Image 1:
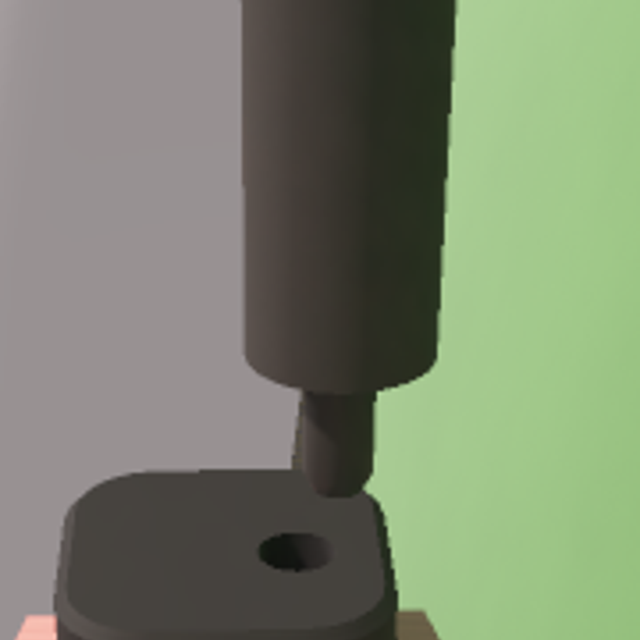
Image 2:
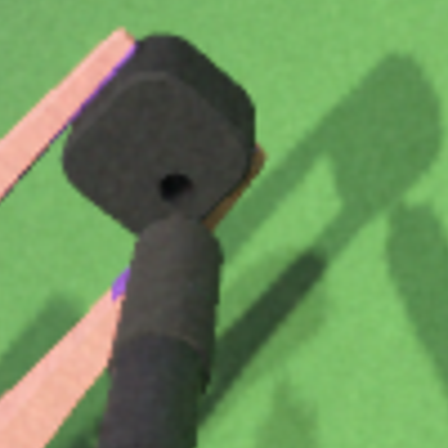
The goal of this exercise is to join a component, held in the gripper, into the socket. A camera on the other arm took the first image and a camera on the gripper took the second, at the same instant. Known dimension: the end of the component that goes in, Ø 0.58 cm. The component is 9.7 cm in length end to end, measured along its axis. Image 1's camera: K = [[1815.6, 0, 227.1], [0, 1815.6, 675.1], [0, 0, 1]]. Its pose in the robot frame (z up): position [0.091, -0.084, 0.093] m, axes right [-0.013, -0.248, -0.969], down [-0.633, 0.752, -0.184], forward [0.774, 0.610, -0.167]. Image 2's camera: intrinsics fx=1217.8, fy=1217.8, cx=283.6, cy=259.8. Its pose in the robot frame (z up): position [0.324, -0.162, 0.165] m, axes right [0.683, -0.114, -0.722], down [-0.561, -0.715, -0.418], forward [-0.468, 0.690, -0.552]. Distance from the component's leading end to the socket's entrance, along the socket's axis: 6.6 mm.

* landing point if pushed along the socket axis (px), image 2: (187, 203)
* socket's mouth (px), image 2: (176, 189)
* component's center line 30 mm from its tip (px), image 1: (345, 119)
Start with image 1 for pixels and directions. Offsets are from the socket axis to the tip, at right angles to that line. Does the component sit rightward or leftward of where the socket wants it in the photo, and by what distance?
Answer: Rightward, 3 mm
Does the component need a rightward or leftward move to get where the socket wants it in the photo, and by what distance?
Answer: Leftward, 3 mm
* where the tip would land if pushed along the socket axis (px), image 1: (336, 556)
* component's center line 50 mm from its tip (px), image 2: (154, 398)
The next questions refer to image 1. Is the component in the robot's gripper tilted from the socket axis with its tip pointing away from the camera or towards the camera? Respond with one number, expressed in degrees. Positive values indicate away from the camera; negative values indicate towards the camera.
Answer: 0
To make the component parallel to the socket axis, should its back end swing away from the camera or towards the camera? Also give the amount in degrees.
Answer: 0°
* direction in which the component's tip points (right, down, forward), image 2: [0.01, -0.53, 0.85]
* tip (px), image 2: (184, 221)
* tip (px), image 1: (337, 486)
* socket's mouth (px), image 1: (296, 551)
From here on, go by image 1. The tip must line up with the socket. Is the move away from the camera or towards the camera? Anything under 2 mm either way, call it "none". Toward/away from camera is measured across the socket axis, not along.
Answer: none
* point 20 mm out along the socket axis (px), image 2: (166, 246)
